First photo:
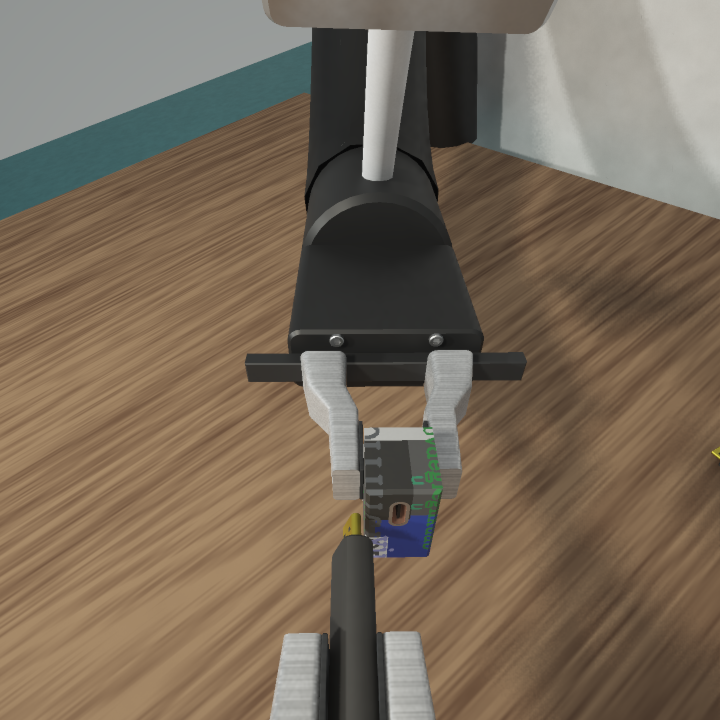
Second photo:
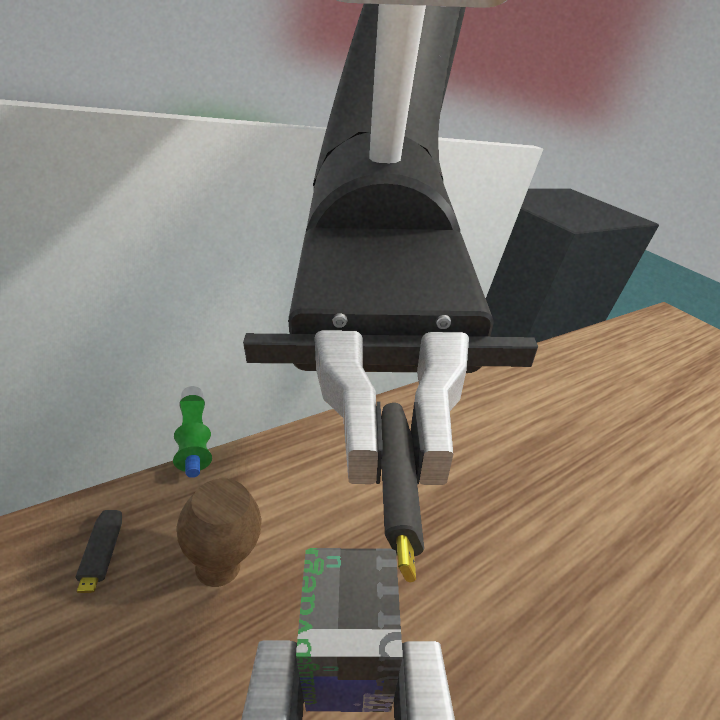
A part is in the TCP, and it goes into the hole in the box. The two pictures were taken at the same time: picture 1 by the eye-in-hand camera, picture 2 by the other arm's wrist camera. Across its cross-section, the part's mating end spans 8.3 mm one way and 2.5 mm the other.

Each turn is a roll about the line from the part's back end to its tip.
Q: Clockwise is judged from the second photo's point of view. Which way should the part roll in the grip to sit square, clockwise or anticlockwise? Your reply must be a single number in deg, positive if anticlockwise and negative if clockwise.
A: -19

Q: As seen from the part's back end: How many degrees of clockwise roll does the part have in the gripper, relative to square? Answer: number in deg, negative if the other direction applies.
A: +19

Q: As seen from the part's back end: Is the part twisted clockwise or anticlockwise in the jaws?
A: clockwise
